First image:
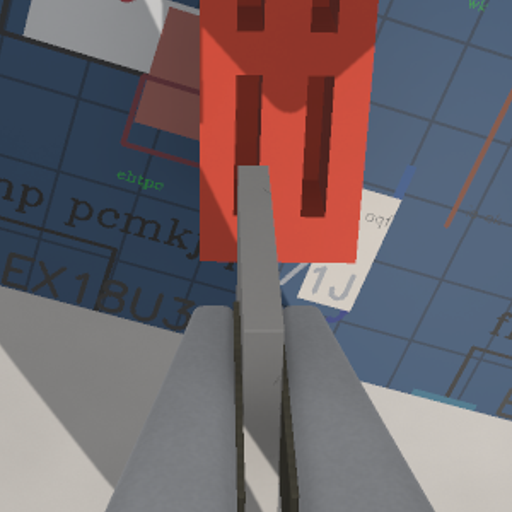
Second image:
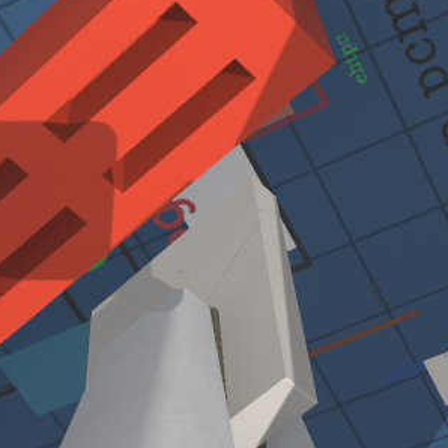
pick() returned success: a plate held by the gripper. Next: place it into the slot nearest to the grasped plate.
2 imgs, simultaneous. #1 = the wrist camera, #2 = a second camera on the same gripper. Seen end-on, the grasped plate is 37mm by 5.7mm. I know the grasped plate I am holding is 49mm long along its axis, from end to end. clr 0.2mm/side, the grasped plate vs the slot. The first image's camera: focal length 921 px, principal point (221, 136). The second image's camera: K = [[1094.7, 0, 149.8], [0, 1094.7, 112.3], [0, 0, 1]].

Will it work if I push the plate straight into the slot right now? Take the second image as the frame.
Yes. It's lined up and straight, so slide it straight in.
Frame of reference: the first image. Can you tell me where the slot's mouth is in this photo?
(247, 148)
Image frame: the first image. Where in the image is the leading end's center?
(251, 249)
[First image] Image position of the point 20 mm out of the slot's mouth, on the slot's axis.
(249, 188)
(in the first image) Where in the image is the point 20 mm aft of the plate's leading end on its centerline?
(254, 311)
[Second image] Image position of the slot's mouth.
(177, 128)
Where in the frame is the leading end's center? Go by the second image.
(181, 255)
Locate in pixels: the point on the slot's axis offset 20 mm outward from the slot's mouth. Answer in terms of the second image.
(178, 178)
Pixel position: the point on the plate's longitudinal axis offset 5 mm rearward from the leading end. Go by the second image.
(182, 272)
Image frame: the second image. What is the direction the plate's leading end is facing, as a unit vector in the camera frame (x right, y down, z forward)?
[0.00, -0.44, 0.90]
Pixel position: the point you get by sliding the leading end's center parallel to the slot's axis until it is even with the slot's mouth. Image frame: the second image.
(176, 128)
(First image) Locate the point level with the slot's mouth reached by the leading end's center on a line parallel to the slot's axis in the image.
(247, 148)
